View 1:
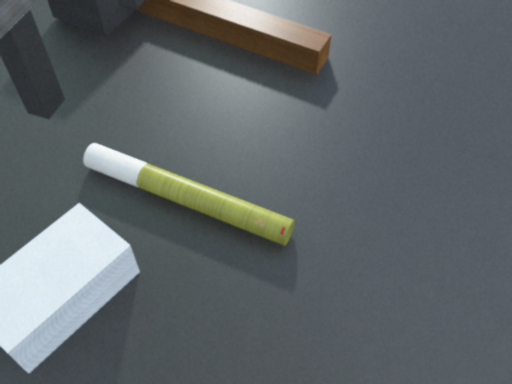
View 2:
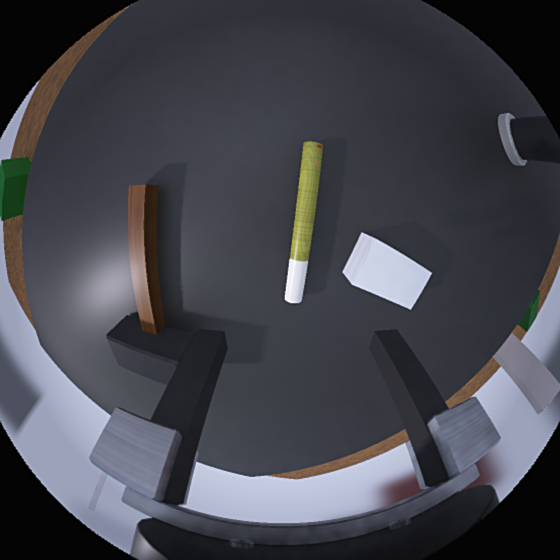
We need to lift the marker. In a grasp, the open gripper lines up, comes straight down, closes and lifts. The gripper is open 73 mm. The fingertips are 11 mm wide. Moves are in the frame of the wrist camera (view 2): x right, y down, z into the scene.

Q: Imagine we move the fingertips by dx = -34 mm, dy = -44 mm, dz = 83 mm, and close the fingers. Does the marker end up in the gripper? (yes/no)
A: no

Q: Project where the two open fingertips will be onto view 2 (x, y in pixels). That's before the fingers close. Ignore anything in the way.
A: (214, 264) and (294, 264)

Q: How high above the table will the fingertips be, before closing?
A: 7 mm

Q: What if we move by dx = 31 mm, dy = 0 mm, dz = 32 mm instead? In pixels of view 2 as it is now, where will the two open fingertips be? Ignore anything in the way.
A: (288, 325) and (389, 322)

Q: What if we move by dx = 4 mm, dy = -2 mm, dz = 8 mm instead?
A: (238, 330) and (372, 330)

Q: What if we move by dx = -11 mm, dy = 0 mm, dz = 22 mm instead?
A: (219, 327) and (339, 329)

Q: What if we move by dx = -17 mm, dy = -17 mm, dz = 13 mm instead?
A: (202, 301) and (333, 304)

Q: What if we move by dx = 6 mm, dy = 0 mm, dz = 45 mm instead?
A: (251, 320) and (351, 320)

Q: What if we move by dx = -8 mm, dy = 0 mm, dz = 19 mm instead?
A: (222, 328) and (345, 330)

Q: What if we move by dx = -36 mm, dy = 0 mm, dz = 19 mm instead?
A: (181, 325) and (299, 332)

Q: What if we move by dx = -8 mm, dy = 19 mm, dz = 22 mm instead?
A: (226, 355) and (342, 357)
